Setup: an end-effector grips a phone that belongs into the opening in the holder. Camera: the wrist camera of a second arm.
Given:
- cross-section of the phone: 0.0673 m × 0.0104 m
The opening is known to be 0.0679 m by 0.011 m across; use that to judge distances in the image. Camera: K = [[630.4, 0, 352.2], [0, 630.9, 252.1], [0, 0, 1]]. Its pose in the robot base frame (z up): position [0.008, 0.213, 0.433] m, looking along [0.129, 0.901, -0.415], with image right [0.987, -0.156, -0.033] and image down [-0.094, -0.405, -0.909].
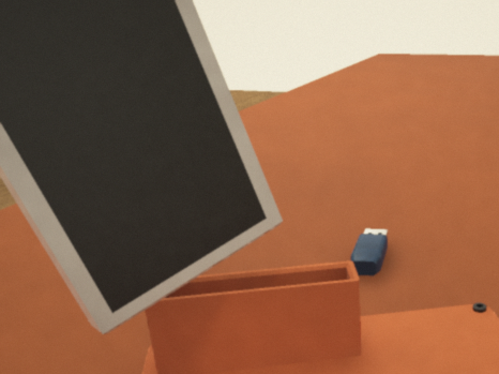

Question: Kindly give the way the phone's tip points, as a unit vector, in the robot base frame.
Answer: [0.28, 0.00, -0.96]

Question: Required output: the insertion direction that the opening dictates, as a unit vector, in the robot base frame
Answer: [0.00, 0.00, -1.00]

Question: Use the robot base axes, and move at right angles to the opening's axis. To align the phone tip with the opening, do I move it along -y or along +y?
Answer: +y

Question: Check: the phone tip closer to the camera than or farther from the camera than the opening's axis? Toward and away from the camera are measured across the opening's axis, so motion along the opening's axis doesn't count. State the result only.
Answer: closer

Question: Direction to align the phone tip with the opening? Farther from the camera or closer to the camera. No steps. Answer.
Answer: farther

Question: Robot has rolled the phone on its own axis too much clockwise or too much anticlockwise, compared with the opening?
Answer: anticlockwise

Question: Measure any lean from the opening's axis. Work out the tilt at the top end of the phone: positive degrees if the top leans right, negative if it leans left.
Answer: -16.2°
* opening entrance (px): (253, 280)
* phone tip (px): (194, 272)
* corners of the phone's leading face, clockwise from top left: (97, 326), (267, 221), (279, 224), (106, 334)
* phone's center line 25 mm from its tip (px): (159, 203)
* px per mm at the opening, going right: 2.9
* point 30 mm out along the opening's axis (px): (244, 199)
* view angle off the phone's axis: 68.0 degrees
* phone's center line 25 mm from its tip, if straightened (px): (183, 198)
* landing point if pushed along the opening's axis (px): (199, 305)
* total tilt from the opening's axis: 16.2 degrees
